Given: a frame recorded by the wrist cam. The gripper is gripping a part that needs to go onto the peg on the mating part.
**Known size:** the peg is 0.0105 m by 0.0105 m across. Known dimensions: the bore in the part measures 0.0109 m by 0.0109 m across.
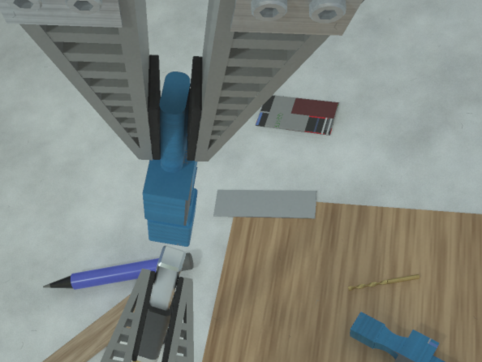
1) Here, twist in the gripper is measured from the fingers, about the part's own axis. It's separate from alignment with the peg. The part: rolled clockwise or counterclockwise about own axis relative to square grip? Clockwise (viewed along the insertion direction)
clockwise
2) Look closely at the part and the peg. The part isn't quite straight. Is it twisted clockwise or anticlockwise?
anticlockwise
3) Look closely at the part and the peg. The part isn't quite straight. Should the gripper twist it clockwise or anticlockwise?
clockwise
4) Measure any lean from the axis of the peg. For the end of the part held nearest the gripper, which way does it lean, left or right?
left
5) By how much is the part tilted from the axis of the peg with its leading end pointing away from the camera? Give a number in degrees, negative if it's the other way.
+7
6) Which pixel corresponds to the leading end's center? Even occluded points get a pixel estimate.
(172, 225)
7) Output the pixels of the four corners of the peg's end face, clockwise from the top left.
(165, 246), (183, 251), (178, 268), (160, 262)
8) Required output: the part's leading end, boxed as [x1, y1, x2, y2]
[148, 203, 195, 247]
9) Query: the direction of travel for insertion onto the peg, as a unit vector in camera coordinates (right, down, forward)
[-0.14, 0.45, 0.88]
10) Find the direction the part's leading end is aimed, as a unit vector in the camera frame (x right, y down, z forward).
[-0.04, 0.36, 0.93]
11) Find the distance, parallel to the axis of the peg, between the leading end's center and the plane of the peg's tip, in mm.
26 mm
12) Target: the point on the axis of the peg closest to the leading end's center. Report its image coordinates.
(179, 228)
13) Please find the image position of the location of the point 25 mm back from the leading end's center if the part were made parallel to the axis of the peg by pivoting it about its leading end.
(180, 190)
